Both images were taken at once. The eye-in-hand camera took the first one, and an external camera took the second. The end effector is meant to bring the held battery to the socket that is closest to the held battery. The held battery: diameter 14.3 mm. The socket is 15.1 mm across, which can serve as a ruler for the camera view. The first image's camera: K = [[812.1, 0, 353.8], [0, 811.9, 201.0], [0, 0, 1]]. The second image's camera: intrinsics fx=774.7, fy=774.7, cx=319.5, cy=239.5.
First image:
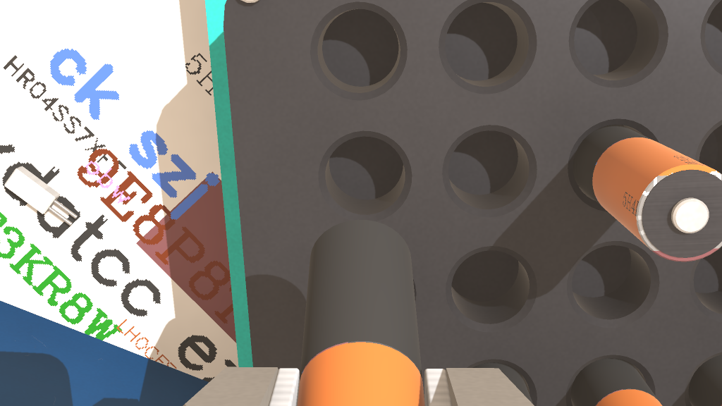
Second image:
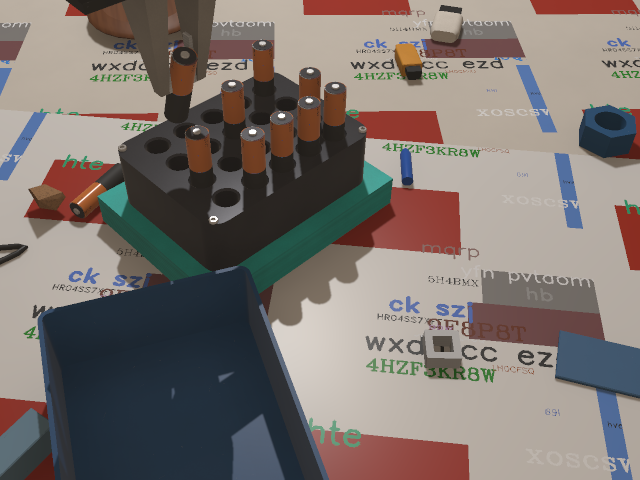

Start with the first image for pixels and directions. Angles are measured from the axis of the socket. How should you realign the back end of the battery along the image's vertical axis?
Tilt it up
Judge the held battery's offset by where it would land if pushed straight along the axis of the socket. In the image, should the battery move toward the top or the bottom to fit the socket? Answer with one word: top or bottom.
top
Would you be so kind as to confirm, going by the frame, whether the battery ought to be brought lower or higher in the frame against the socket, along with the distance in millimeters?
Higher, 3.9 mm
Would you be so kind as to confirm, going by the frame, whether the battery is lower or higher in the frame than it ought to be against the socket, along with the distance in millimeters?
Lower, 3.9 mm
